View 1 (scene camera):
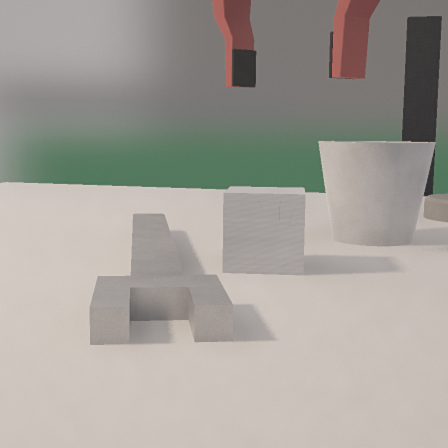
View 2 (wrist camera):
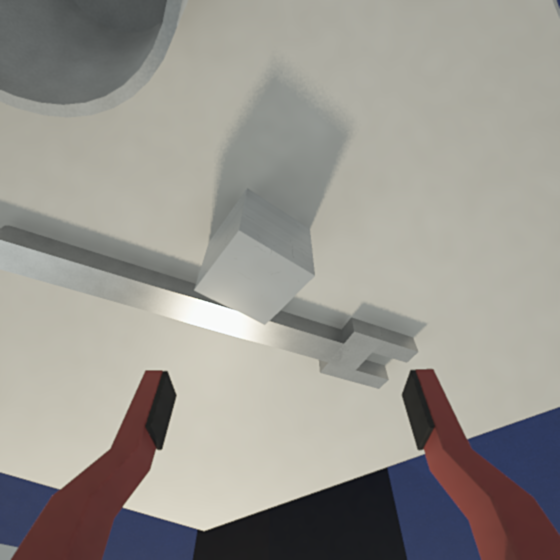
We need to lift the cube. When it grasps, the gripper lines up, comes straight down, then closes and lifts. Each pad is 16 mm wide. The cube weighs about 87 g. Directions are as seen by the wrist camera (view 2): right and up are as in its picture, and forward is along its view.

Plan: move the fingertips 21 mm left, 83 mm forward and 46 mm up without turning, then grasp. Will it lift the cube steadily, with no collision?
No

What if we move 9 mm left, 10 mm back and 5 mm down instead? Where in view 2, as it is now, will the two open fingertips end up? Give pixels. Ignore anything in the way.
(139, 405) and (390, 405)

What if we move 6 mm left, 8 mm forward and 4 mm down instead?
(164, 386) and (382, 386)
